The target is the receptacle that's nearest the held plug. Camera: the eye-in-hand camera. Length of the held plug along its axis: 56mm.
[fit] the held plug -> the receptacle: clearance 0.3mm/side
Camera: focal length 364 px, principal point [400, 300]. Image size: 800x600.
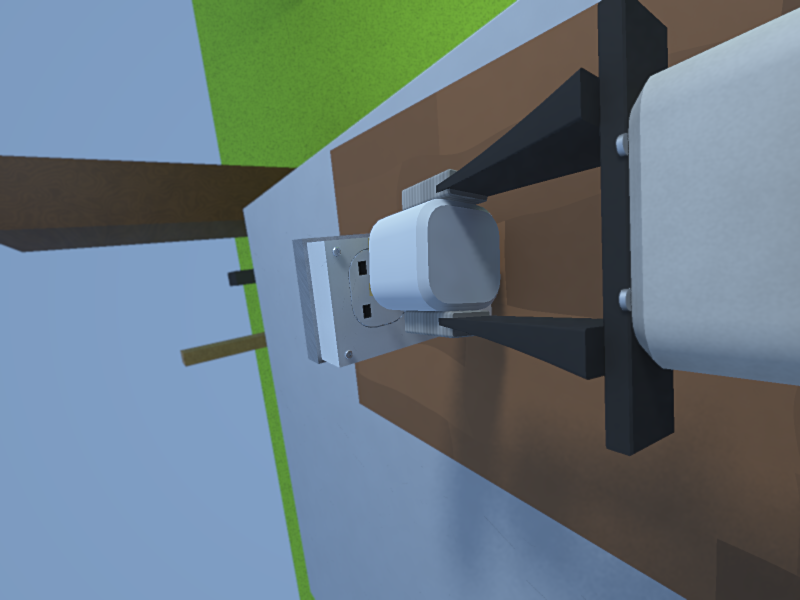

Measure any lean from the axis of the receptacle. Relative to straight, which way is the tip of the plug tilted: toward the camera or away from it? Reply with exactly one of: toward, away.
away
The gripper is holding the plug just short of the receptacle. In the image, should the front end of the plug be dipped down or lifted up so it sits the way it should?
up
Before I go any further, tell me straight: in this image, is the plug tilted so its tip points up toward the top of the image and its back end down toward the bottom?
No
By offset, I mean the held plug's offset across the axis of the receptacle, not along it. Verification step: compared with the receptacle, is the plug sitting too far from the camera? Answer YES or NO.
YES
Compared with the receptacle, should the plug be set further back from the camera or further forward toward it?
Further forward
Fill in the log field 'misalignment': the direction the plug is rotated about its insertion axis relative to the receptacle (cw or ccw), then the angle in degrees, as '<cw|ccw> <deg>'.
cw 9
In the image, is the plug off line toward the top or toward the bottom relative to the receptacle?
Toward the top
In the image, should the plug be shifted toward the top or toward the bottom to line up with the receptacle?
Toward the bottom
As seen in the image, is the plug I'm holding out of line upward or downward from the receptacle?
upward
